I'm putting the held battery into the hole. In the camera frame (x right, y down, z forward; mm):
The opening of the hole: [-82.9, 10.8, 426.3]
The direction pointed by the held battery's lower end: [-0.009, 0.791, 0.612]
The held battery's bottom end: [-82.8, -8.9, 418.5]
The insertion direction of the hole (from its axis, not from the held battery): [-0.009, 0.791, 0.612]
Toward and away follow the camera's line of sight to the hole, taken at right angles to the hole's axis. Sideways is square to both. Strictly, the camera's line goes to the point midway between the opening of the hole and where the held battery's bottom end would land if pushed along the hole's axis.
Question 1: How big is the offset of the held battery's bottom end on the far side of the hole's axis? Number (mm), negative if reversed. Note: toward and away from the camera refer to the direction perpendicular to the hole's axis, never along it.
5.7
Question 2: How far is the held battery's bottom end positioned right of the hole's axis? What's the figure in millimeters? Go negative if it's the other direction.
1.3
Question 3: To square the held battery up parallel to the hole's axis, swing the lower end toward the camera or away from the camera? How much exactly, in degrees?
0°
